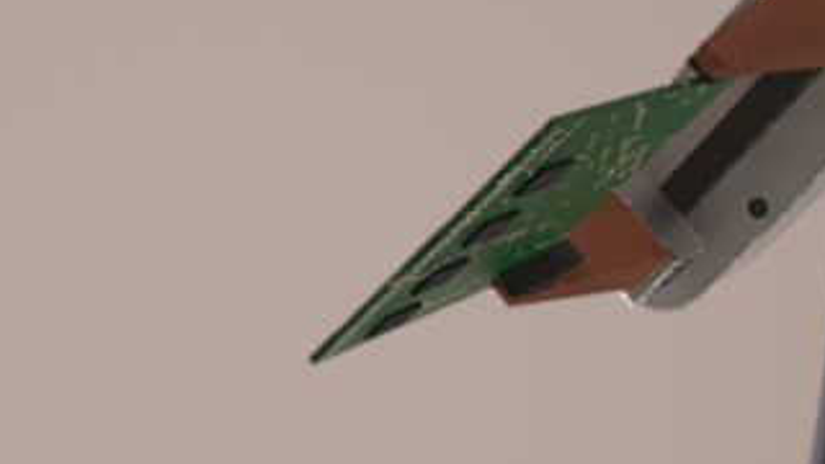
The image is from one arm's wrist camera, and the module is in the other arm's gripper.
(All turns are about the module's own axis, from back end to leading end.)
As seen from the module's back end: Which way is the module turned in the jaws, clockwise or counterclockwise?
Counterclockwise

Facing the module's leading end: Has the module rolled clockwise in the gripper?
Yes
